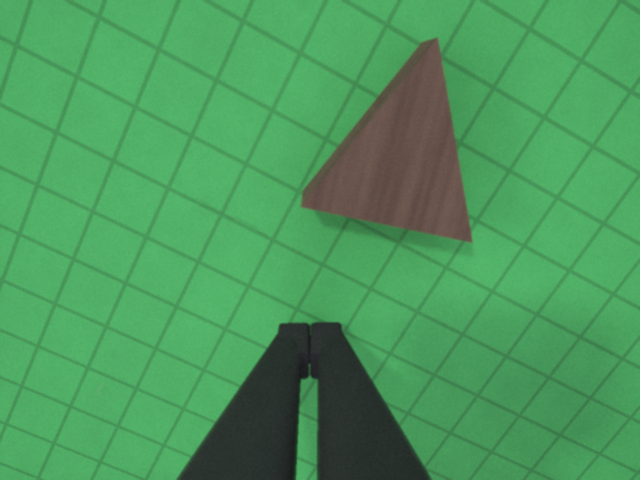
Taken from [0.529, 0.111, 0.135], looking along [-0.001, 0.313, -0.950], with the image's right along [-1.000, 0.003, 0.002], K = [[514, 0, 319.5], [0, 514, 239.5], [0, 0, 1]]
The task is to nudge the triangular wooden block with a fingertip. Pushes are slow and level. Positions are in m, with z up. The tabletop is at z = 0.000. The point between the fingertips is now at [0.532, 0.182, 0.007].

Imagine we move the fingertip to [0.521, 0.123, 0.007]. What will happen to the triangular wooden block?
It slides, and turns clockwise by about 40° (seen from above).

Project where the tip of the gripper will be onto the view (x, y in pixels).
[349, 122]
